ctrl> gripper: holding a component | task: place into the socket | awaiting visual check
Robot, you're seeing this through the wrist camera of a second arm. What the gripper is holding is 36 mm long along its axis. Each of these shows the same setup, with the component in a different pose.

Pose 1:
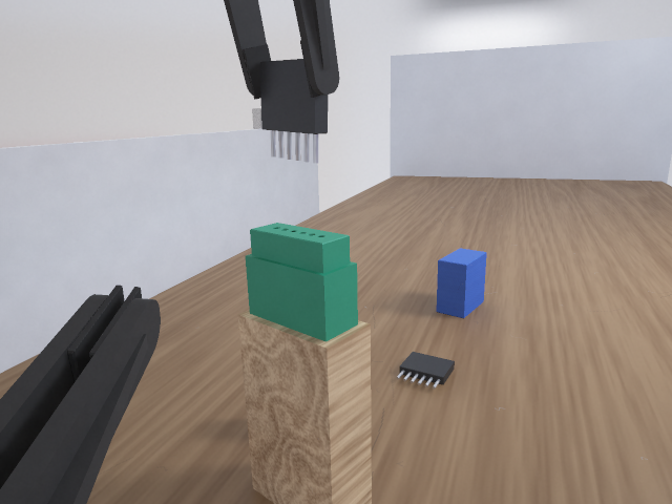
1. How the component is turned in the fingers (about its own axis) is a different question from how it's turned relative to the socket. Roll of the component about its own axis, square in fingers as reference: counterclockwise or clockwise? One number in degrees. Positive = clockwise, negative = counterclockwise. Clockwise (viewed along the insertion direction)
0
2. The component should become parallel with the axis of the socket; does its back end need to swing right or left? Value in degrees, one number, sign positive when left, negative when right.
2
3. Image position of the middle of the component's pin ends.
(293, 159)

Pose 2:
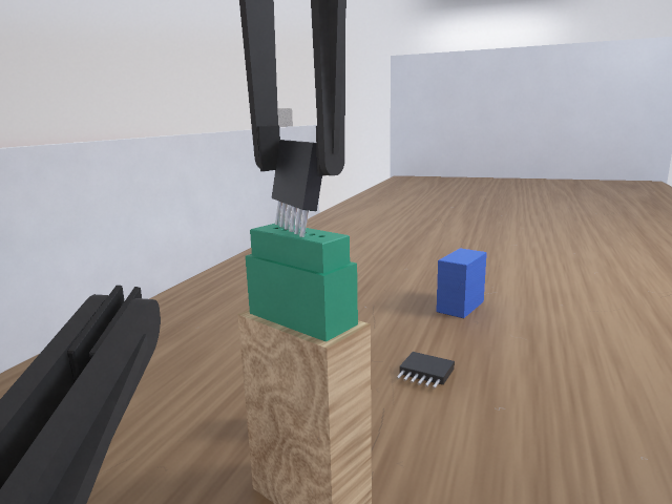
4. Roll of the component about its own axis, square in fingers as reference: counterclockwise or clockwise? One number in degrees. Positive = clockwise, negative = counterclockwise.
20
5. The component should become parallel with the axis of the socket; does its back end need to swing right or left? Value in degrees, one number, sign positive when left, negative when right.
11
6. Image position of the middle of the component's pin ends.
(288, 230)

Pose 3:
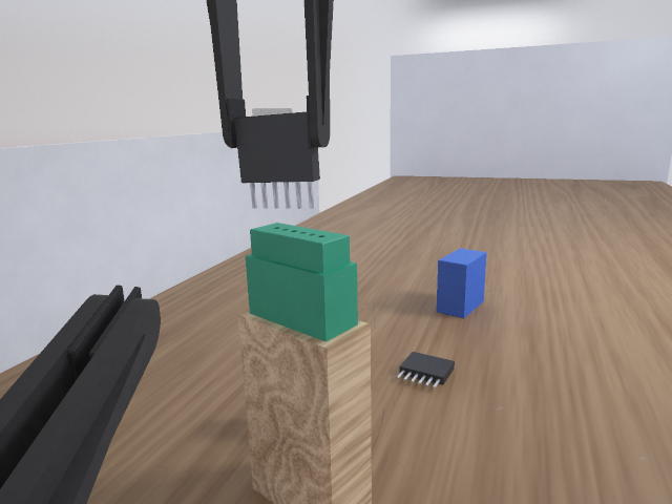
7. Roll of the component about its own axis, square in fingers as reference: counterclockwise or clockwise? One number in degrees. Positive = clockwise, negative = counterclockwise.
0
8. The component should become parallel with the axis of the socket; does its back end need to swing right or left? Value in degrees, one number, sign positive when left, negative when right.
-2
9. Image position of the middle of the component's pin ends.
(282, 208)

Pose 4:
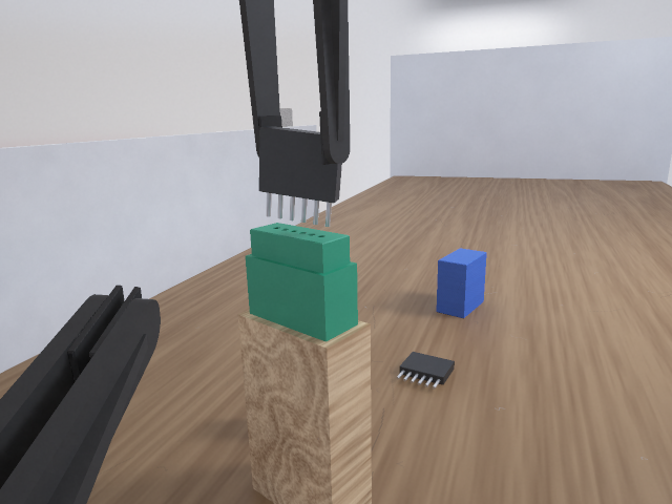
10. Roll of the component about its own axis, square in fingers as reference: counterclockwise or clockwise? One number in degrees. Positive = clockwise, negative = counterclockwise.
-24
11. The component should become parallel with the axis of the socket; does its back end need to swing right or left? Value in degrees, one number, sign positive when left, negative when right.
5
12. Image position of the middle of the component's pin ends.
(297, 221)

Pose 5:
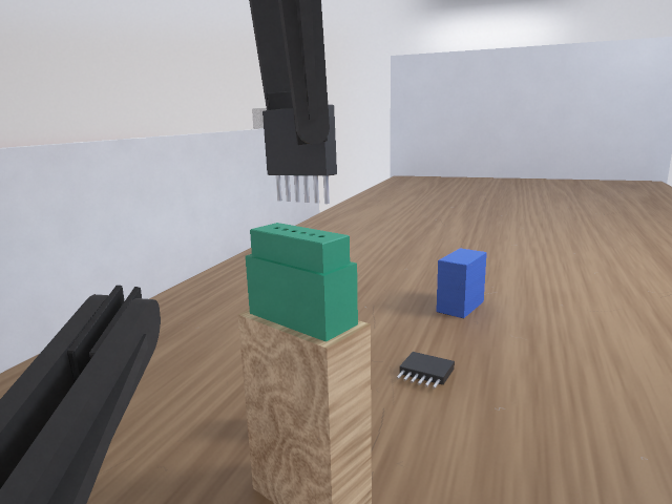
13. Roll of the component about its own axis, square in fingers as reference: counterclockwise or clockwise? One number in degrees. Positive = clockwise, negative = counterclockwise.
-28
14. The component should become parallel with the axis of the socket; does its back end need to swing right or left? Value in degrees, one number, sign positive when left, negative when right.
-1
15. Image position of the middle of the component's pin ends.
(302, 202)

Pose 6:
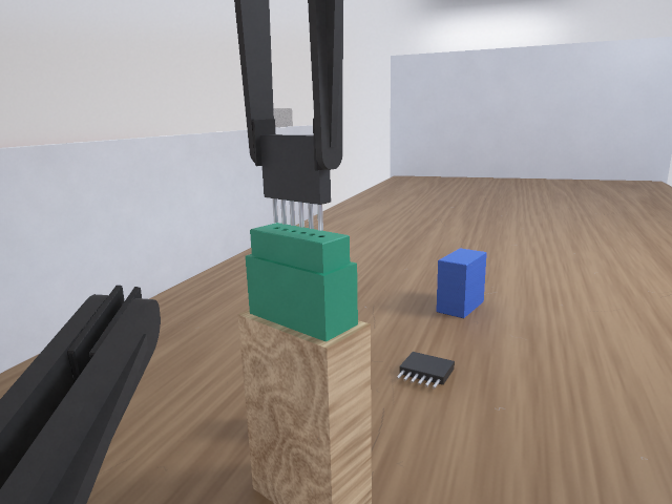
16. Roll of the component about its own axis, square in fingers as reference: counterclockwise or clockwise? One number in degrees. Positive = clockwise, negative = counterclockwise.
0
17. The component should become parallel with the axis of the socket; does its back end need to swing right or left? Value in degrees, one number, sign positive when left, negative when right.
0
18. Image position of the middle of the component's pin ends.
(297, 225)

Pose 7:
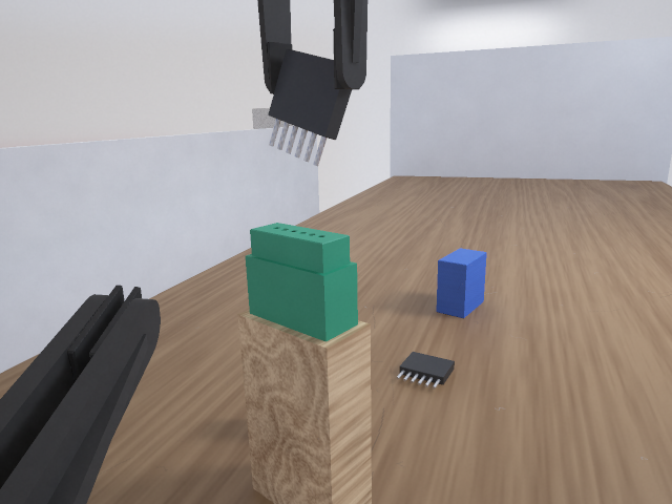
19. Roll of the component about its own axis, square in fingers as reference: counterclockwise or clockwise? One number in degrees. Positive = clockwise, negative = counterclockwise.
-5
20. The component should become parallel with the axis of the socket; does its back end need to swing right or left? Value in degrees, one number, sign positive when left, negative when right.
19
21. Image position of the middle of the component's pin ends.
(292, 155)

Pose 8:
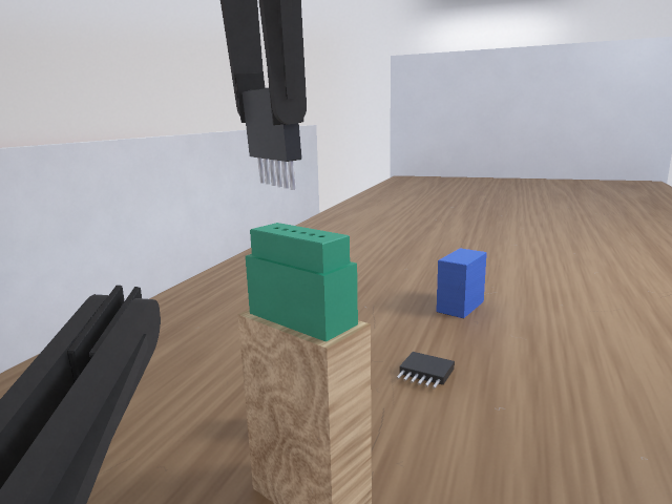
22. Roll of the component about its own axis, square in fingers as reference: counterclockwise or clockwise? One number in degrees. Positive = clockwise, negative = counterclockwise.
-4
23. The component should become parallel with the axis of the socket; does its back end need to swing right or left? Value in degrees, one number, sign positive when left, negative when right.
-2
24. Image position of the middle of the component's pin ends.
(277, 186)
